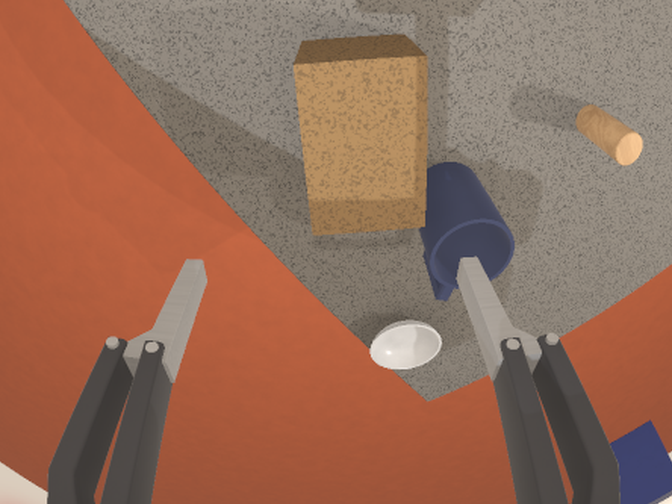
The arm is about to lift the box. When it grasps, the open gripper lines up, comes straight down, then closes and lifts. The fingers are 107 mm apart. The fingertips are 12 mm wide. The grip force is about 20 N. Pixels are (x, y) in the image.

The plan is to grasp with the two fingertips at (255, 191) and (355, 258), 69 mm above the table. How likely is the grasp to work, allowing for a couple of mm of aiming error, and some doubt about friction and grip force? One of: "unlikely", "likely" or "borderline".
unlikely
